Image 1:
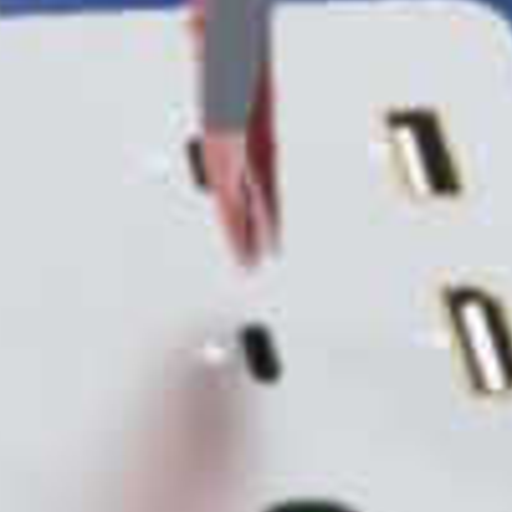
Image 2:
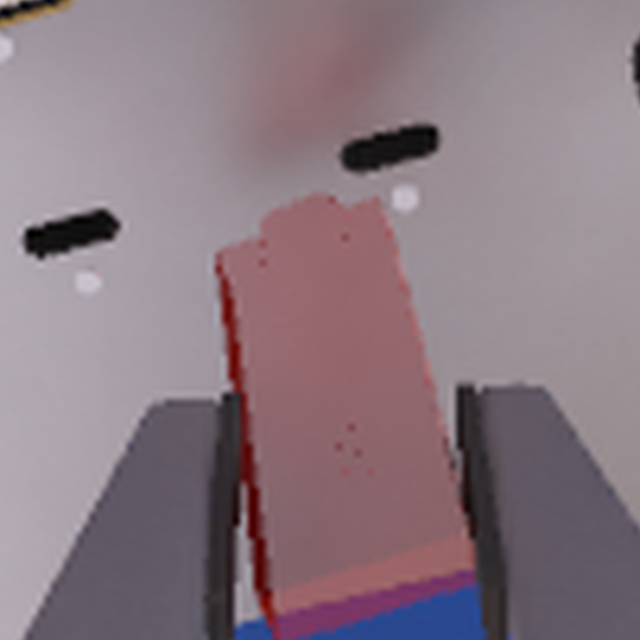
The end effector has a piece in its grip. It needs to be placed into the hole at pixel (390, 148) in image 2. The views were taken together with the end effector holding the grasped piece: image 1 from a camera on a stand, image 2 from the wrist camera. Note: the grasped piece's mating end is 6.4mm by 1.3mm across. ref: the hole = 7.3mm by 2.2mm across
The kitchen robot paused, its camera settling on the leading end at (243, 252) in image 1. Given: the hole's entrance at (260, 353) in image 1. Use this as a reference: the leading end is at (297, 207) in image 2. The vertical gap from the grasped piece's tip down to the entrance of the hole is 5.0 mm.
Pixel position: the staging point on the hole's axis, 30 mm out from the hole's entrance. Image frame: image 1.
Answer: (301, 76)
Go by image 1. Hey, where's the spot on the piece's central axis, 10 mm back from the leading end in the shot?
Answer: (238, 169)
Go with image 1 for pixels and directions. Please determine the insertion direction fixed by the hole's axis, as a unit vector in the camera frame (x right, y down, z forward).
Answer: [-0.04, 0.63, 0.78]
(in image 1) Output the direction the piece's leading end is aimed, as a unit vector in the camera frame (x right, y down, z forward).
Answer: [0.11, 0.56, 0.82]
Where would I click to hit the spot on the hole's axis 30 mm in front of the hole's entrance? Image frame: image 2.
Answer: (411, 328)
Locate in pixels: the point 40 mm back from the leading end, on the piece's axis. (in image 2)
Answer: (368, 571)
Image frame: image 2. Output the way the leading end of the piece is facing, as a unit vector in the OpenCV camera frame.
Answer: [-0.10, -0.57, 0.82]
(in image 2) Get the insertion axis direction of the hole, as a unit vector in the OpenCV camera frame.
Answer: [0.01, -0.45, 0.89]
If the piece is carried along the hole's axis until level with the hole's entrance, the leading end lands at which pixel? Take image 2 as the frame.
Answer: (297, 181)
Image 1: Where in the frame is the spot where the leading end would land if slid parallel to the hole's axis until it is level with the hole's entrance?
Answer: (237, 296)
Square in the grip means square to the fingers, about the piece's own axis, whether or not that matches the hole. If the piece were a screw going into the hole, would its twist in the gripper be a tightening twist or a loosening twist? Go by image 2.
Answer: It would be a loosening twist of 15.7 degrees.
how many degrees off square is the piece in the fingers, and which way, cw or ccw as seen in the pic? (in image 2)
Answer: 15.7° ccw
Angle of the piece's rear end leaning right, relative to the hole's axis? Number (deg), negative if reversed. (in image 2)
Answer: +5.6
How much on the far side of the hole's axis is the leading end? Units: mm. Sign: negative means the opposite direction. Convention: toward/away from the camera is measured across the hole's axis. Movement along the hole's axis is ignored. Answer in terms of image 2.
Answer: +2.3
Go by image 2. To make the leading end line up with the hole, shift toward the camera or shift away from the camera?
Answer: Toward
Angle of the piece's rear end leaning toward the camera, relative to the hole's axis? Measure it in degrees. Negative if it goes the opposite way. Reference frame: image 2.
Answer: -8.4
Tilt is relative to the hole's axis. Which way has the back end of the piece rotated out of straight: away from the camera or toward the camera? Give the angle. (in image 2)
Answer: Away from the camera, 8.4°
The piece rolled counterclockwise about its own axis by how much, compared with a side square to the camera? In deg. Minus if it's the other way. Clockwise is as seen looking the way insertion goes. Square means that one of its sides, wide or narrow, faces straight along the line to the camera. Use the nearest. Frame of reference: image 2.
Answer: +9.3
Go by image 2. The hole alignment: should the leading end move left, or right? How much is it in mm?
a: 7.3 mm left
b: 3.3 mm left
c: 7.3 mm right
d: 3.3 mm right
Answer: c
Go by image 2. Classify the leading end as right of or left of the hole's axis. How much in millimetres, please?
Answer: Left, 7.3 mm
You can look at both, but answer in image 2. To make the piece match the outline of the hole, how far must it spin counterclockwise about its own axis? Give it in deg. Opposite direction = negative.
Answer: -2.9
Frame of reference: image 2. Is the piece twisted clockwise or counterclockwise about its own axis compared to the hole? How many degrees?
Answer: Counterclockwise, 2.9 deg
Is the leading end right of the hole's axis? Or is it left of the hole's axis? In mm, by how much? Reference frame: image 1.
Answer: Left, 2.8 mm
